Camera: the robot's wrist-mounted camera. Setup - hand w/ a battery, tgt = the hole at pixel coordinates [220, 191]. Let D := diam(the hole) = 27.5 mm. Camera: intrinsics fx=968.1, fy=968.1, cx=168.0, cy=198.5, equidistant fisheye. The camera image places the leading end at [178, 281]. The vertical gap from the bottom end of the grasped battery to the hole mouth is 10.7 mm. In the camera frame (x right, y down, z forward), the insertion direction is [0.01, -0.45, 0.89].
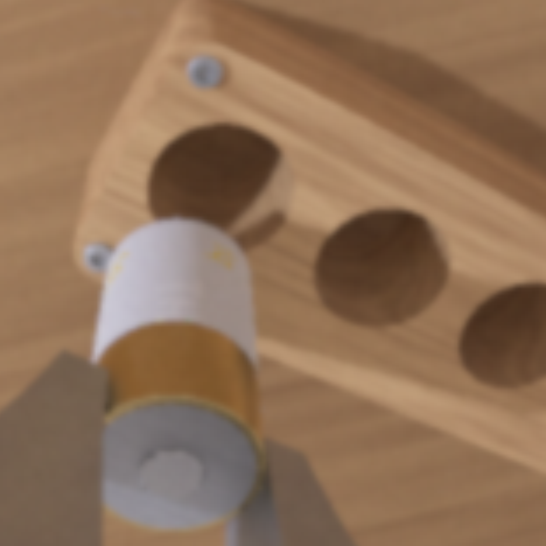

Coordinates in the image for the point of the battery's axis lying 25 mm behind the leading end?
[175, 363]
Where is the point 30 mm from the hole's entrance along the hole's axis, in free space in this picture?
[227, 277]
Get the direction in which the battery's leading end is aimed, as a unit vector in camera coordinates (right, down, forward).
[0.03, -0.45, 0.89]
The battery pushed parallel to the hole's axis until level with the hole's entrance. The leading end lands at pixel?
[178, 252]
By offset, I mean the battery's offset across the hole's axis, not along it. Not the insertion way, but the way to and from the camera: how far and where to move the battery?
12.6 mm closer to the camera
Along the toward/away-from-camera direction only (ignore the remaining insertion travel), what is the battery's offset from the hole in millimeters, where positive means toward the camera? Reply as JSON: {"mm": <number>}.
{"mm": -12.6}
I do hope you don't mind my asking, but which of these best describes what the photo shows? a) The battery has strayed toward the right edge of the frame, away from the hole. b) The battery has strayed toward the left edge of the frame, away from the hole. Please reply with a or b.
b
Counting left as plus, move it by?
-8.2 mm
